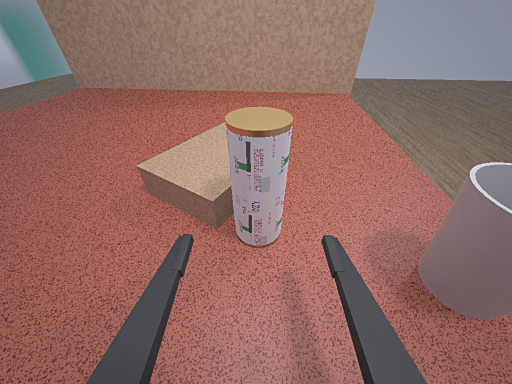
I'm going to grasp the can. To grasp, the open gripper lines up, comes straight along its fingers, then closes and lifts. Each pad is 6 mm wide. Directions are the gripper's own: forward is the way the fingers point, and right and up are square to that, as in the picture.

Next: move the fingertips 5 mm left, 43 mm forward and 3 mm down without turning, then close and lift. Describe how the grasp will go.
It slips out as the fingers close.
